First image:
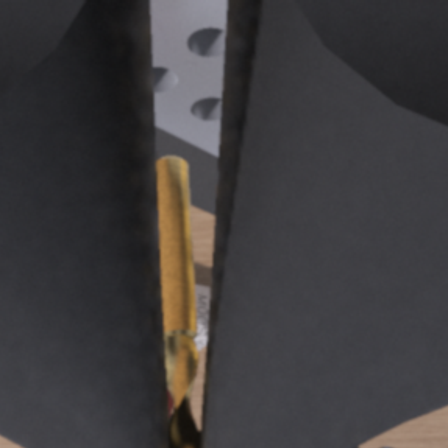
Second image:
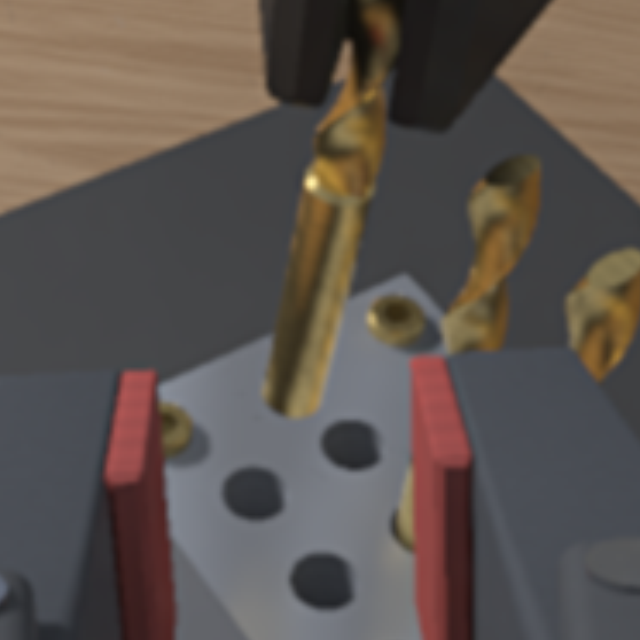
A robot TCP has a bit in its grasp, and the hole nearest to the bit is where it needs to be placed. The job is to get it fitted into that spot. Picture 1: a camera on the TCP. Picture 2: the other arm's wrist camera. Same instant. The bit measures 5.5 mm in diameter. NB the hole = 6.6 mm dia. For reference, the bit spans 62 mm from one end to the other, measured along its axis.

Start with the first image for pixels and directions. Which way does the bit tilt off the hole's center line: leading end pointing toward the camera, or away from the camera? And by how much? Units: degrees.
0 degrees
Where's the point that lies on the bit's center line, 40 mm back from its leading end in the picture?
(183, 421)
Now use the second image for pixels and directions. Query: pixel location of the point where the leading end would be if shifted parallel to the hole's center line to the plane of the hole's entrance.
(278, 494)
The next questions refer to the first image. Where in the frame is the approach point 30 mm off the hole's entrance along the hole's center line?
(153, 261)
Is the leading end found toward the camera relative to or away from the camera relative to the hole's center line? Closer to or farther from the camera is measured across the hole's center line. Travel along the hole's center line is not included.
toward
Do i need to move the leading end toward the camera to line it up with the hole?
no
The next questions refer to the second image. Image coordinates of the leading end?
(291, 398)
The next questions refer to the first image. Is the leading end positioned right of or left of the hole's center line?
right
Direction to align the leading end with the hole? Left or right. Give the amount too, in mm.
left, 2.2 mm
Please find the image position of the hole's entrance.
(156, 79)
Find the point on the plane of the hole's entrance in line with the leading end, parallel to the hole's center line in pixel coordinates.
(170, 77)
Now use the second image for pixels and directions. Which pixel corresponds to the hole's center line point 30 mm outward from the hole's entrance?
(278, 280)
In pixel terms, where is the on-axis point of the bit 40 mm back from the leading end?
(369, 54)
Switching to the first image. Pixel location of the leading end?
(169, 163)
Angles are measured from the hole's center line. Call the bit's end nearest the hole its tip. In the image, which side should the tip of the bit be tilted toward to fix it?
Right
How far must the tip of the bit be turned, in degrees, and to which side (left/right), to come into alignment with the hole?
3 degrees, right
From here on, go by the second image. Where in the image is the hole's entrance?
(254, 493)
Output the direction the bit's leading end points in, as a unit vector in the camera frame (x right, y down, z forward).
[-0.11, 0.64, 0.76]
